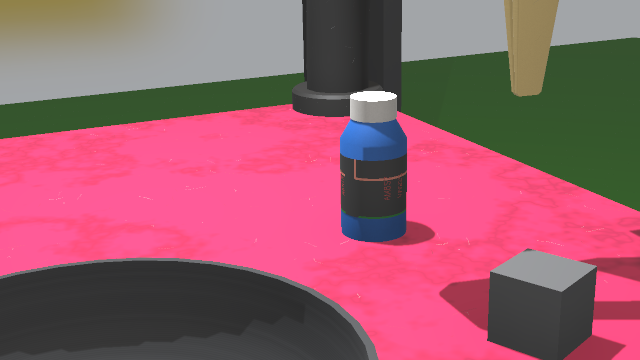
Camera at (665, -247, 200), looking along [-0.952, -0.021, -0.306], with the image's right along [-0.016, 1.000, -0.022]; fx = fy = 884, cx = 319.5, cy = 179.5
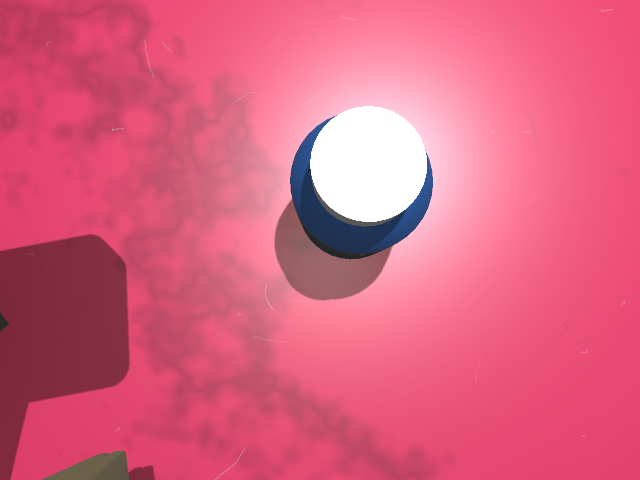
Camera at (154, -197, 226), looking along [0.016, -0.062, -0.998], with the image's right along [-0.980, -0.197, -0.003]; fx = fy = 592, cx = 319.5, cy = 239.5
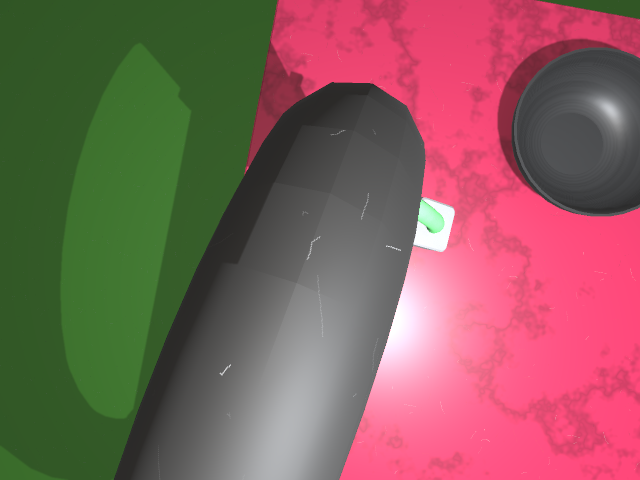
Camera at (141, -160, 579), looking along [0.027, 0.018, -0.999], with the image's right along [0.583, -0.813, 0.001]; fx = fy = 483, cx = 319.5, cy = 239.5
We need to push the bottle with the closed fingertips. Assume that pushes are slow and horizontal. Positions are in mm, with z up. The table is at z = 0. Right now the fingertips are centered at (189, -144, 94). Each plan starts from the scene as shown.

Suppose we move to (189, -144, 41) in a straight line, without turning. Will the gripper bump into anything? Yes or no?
No

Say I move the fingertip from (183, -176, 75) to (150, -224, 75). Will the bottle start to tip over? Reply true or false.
true
